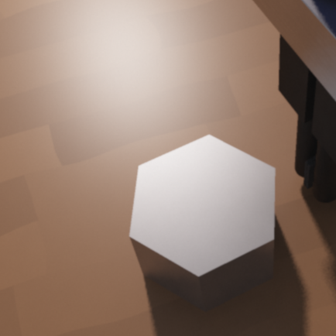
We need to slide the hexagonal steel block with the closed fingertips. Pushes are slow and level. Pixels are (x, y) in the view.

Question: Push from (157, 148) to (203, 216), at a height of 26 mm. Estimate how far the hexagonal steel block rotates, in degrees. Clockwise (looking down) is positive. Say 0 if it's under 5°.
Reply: 0
